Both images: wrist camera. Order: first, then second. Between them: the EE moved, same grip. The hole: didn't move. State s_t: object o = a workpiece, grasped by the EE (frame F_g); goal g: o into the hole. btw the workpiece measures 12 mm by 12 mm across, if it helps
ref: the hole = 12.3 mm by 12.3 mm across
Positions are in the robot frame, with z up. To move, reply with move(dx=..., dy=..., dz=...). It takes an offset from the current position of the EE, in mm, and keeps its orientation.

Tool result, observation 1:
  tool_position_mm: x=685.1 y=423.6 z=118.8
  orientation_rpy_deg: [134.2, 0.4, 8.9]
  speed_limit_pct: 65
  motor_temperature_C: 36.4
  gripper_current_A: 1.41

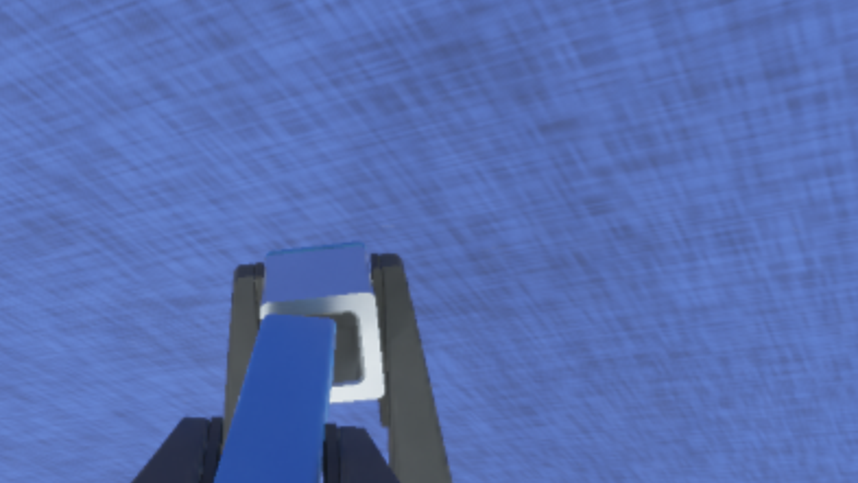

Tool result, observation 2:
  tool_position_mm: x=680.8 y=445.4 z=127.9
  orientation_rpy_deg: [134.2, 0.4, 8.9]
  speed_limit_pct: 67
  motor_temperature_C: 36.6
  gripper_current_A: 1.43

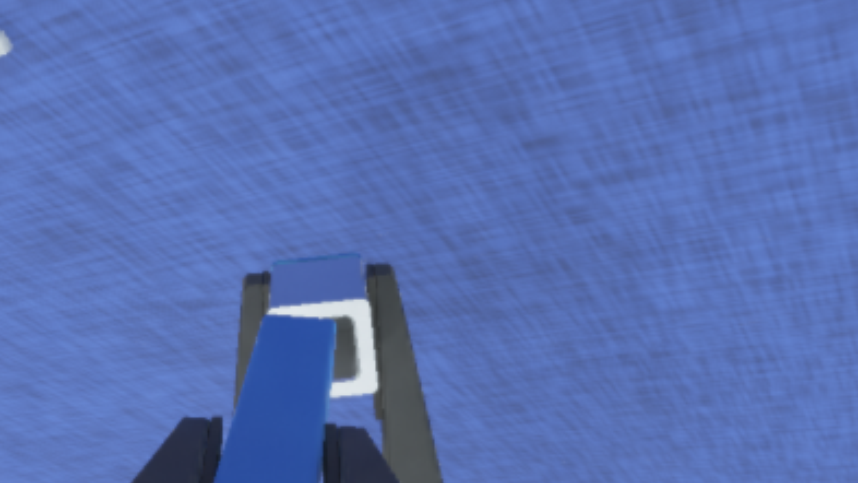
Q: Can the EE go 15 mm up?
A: move(dx=0.0, dy=0.0, dz=15.0)
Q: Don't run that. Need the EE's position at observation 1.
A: x=685.1 y=423.6 z=118.8
